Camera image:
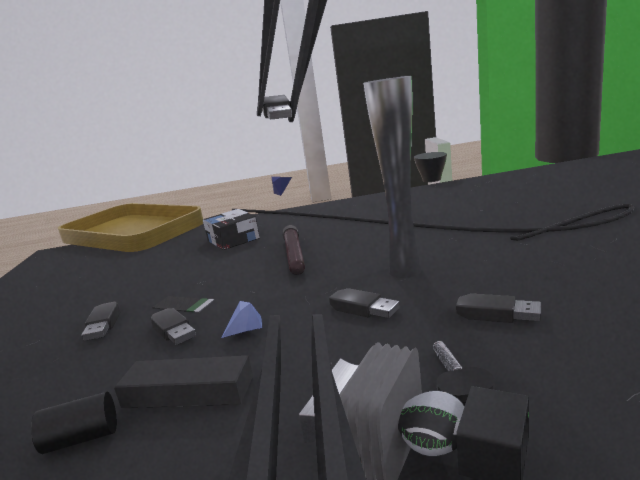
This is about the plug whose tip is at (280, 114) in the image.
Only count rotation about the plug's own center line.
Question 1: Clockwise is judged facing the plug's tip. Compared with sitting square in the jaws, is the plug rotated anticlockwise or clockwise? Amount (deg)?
17° anticlockwise
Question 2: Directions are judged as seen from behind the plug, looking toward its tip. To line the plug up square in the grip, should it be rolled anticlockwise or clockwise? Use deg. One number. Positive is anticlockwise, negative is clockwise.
17
